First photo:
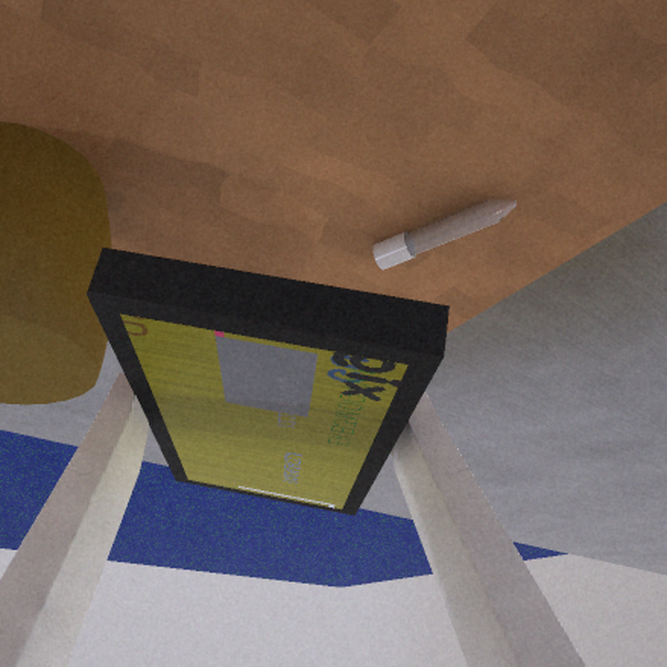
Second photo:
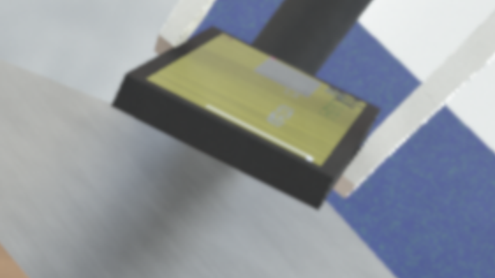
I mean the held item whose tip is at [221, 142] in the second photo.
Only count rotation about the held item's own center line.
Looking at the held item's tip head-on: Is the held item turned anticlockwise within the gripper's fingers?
yes
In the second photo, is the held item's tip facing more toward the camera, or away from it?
toward
